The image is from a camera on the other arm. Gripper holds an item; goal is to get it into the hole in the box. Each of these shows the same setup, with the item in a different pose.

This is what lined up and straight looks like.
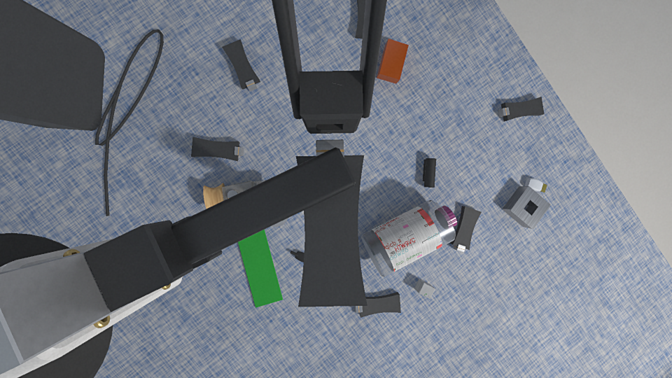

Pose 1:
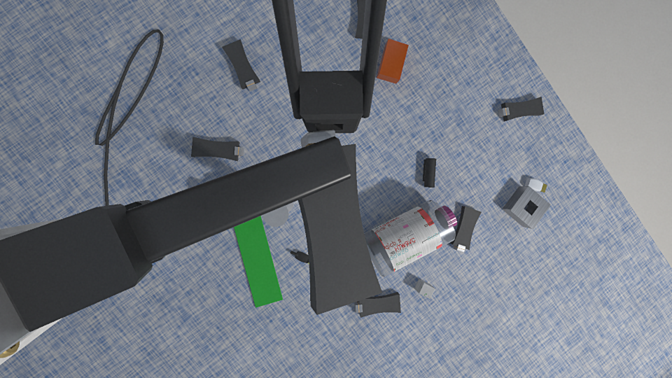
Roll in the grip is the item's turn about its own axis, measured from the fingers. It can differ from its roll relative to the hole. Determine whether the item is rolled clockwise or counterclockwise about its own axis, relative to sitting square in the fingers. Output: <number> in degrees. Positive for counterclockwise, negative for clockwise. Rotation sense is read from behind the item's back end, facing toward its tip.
-0.3
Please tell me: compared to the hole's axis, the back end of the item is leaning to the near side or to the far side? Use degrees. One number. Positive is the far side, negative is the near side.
1.0
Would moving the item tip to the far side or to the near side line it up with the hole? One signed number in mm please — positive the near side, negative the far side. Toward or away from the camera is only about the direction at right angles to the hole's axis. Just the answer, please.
-5.9
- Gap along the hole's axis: 3.8 mm

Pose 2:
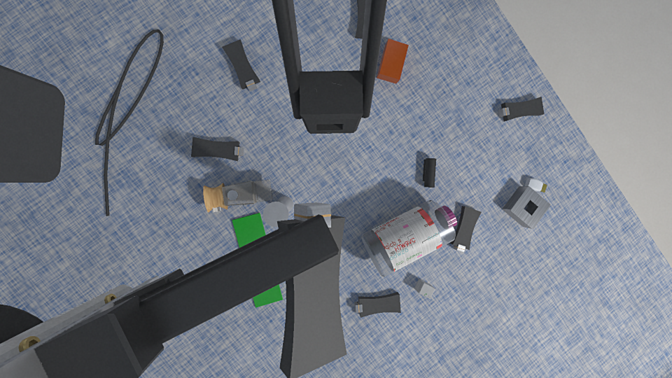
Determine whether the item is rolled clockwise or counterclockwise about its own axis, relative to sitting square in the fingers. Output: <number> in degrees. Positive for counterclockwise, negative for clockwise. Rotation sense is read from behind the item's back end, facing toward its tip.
-29.4
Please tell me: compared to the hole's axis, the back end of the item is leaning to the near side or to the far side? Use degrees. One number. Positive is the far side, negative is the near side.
2.6
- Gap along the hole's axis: 29.1 mm

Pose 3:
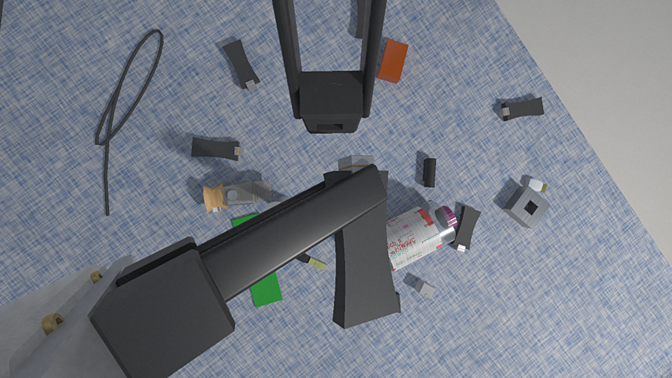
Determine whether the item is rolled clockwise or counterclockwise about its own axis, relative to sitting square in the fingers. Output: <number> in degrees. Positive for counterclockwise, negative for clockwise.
0.0
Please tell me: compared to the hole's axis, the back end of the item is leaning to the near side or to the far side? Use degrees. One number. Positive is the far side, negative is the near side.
-2.6
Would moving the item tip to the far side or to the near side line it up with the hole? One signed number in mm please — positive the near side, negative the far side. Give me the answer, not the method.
3.2
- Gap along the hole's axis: 11.4 mm

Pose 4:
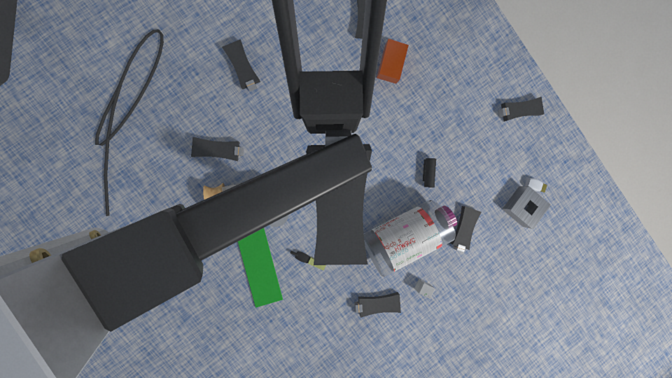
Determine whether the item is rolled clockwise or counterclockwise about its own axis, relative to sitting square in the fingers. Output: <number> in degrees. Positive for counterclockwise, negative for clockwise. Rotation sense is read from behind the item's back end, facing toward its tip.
27.2
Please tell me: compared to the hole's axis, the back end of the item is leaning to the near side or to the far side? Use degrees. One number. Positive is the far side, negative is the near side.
26.2
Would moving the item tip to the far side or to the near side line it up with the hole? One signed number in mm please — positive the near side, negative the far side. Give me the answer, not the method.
0.4
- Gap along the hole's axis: 2.3 mm

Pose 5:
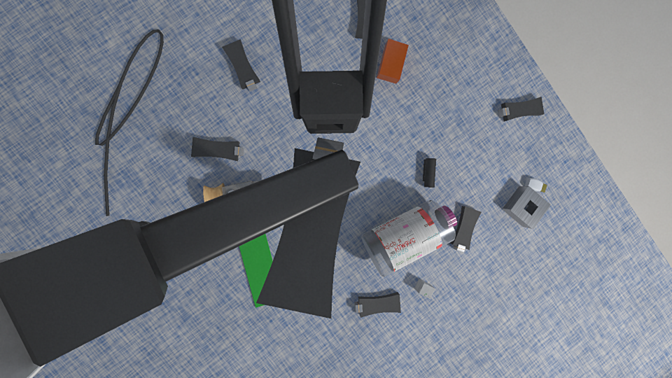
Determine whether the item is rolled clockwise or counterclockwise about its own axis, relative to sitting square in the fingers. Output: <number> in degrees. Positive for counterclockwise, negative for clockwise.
25.1
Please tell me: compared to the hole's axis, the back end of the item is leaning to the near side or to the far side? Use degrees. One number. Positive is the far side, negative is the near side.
-12.1
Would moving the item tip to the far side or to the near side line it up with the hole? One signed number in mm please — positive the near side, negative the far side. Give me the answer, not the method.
2.1
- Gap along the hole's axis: 6.3 mm

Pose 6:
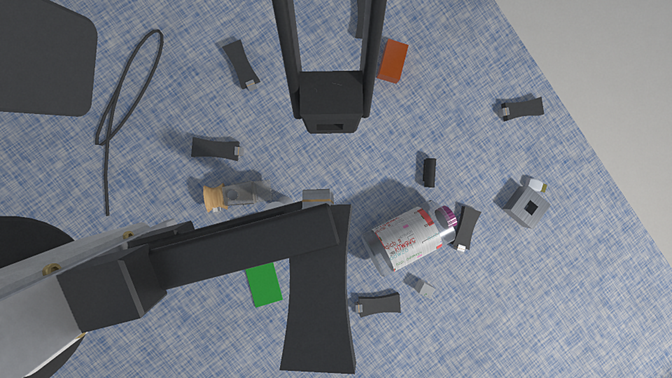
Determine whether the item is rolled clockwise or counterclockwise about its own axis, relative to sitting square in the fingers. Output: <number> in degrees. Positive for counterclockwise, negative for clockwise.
7.0
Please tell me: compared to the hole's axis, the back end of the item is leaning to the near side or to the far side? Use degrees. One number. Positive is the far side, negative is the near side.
-9.5
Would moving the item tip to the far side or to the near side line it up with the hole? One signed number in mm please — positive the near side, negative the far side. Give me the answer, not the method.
0.3
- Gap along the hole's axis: 24.3 mm

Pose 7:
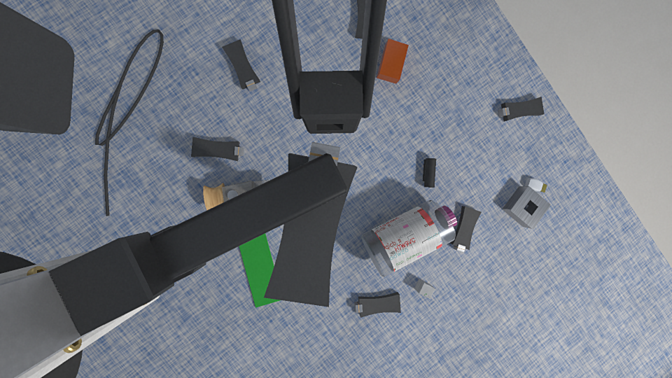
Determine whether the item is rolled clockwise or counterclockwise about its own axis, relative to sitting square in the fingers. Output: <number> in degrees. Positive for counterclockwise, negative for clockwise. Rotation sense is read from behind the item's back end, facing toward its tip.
-1.1
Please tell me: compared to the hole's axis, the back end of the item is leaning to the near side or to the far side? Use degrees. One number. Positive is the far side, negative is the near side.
9.2
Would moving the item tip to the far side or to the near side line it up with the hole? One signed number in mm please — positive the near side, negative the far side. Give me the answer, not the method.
-4.3
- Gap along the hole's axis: 7.2 mm
